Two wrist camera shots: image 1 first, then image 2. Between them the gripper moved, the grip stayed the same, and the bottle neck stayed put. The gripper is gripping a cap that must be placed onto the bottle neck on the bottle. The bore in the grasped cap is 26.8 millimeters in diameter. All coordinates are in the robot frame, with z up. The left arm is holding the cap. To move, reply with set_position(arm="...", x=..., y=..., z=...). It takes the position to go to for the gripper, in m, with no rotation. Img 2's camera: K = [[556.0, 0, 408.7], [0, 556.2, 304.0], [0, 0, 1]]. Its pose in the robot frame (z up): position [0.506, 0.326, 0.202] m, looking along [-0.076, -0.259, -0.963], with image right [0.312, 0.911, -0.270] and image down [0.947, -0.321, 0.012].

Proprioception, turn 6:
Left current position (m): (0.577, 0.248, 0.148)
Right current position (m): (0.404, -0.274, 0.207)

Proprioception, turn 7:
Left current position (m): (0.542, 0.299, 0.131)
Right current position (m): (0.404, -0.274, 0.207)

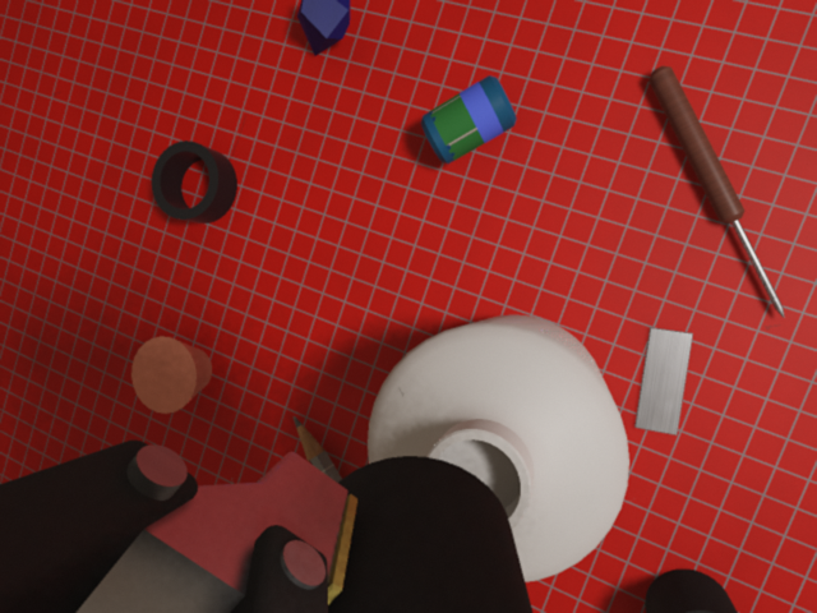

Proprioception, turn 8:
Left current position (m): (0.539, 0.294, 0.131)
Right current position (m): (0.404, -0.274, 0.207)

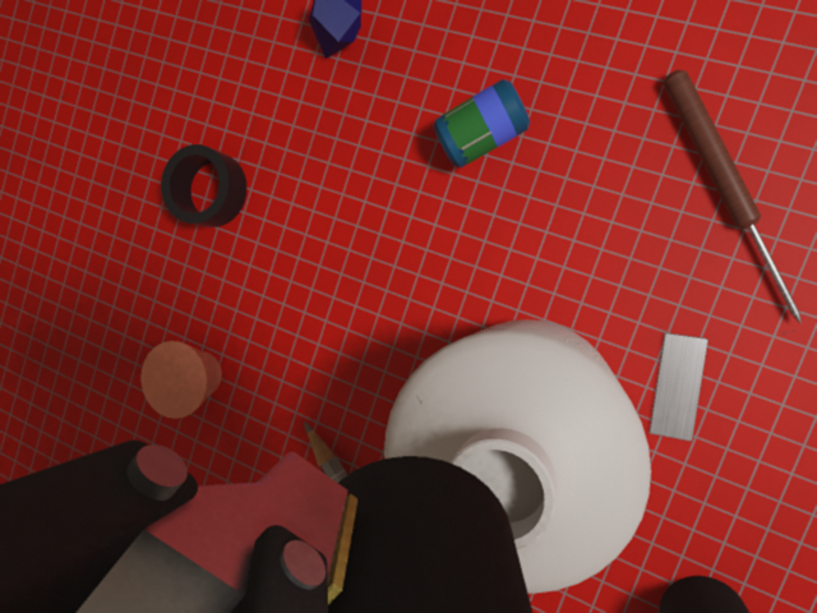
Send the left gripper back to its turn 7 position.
set_position(arm="left", x=0.542, y=0.299, z=0.131)

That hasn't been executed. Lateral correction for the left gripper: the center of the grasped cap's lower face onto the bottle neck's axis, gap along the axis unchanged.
set_position(arm="left", x=0.548, y=0.299, z=0.131)
